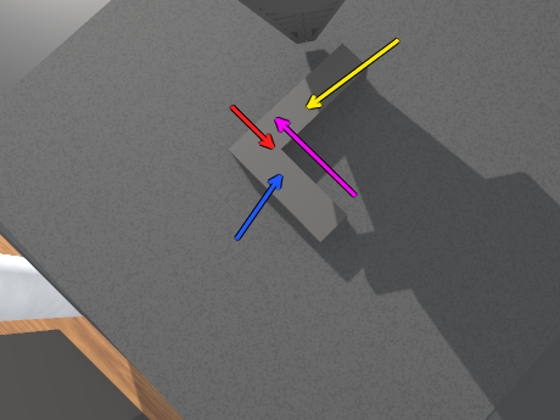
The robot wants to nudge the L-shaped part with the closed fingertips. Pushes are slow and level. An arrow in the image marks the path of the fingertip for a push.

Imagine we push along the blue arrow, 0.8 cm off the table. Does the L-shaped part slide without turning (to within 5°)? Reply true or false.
true
